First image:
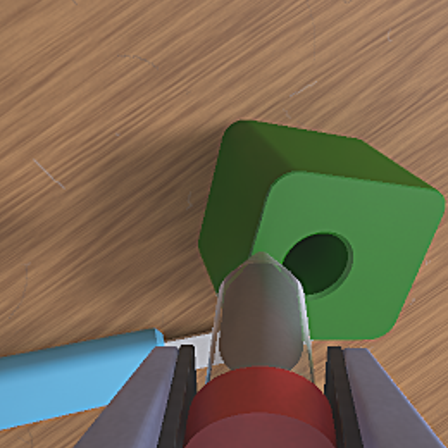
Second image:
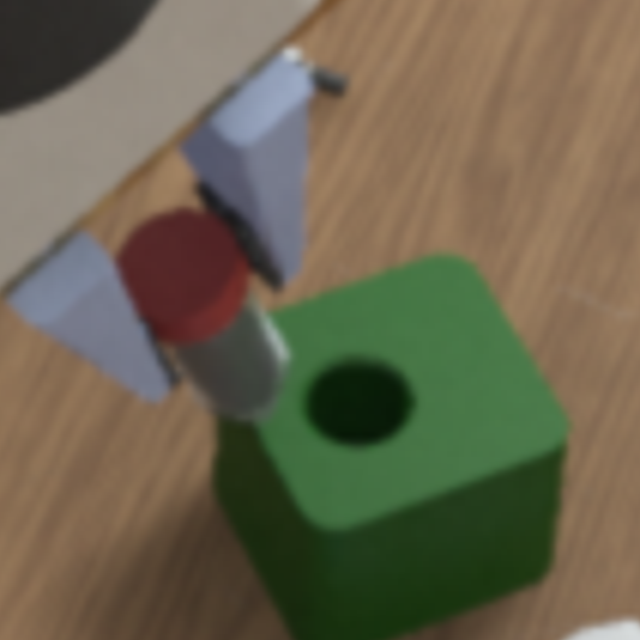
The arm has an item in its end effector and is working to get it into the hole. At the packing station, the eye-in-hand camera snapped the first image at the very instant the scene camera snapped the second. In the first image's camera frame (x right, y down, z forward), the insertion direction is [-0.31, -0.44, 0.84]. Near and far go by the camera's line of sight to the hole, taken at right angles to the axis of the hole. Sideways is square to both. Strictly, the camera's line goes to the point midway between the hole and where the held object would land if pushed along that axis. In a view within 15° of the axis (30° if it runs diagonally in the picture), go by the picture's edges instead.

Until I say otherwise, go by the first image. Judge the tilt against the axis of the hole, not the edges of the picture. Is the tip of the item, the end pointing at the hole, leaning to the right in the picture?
Yes
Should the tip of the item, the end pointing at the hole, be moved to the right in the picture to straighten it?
No
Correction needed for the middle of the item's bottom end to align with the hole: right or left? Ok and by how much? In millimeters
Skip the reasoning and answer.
right, 8.7 mm
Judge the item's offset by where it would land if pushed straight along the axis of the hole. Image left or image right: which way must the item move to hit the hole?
Image right
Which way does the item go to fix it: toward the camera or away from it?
Away from the camera, 12.1 mm.
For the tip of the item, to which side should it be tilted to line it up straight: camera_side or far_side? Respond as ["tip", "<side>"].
["tip", "camera_side"]
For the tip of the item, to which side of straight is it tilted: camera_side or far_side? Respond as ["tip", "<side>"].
["tip", "far_side"]
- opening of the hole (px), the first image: (316, 267)
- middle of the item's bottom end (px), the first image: (261, 259)
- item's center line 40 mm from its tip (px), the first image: (260, 422)
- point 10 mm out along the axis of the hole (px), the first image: (337, 294)
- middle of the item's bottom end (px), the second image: (262, 411)
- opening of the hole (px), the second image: (356, 401)
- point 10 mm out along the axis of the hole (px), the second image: (359, 360)
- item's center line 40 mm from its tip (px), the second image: (188, 287)
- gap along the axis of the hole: 2.3 mm
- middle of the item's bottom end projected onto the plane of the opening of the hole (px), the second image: (262, 421)
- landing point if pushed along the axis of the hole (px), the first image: (257, 253)
